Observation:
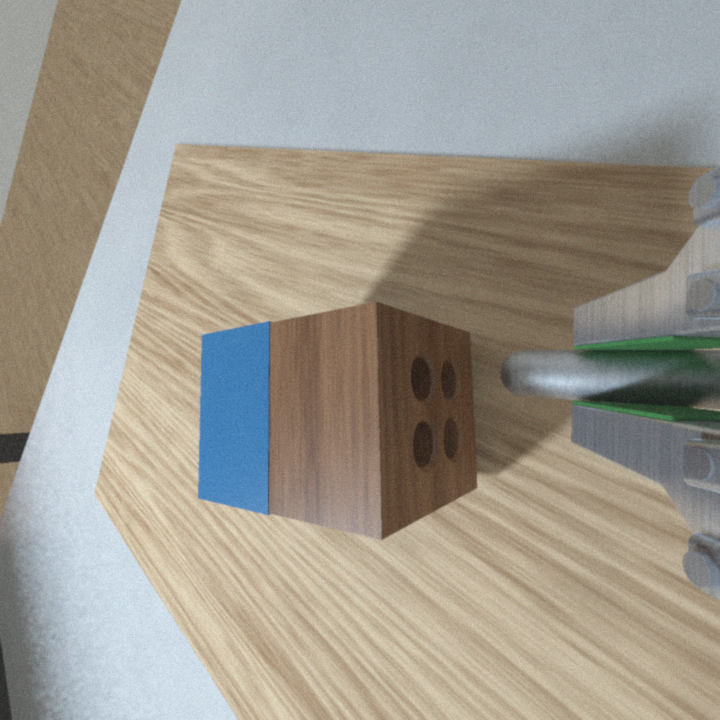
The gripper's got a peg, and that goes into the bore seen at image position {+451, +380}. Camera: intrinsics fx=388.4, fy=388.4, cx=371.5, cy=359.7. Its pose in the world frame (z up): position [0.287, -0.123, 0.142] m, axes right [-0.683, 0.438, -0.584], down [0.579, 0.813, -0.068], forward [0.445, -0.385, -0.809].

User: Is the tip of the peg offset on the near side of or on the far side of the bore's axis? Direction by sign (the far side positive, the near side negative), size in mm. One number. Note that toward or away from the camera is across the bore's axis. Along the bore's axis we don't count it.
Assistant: -8.0
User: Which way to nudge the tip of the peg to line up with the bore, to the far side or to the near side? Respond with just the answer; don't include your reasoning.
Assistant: far side
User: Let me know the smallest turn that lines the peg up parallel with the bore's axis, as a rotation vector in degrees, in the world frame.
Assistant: [1, 2, 5]
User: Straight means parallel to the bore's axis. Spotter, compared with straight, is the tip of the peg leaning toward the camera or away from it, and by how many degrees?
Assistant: Toward the camera, 2°
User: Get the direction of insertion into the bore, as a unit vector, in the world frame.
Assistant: [0.86, -0.52, 0.00]
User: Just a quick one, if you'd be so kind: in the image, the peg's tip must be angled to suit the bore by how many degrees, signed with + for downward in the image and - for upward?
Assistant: +5°
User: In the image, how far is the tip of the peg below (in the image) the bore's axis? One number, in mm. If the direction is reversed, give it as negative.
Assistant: -1.6
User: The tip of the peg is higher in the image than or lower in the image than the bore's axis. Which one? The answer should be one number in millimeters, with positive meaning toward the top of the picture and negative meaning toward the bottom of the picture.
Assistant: 1.6
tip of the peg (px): (501, 372)
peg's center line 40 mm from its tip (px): (683, 378)
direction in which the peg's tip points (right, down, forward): [-0.84, -0.02, 0.55]
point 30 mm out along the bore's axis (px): (551, 375)
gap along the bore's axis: 18.7 mm
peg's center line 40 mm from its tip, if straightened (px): (683, 362)
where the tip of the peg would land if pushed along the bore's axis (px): (440, 375)
